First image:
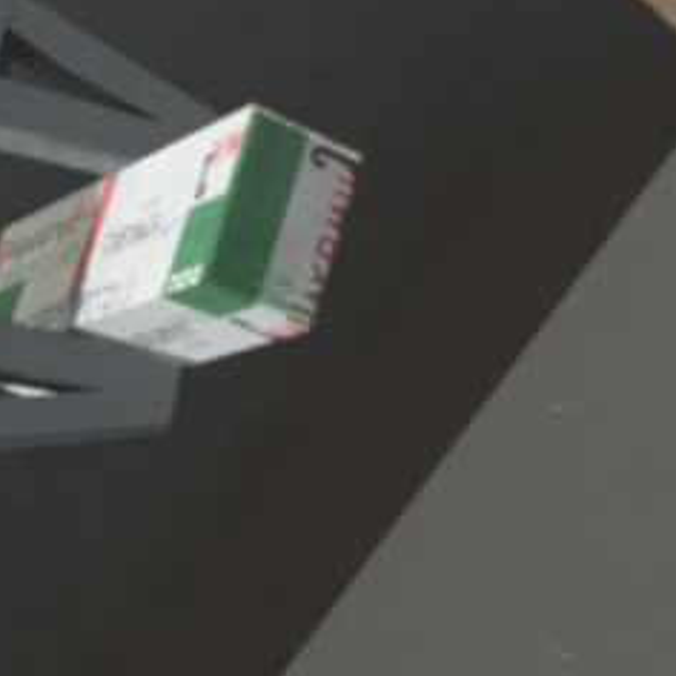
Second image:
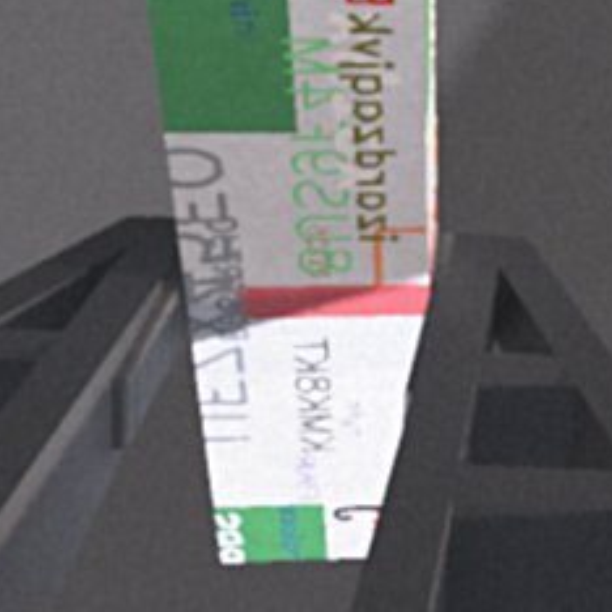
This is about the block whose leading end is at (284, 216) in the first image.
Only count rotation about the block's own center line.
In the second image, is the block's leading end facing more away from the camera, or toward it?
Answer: away
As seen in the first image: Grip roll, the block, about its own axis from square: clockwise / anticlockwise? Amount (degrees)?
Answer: clockwise, 5°
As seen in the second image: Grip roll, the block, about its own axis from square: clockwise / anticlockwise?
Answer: anticlockwise
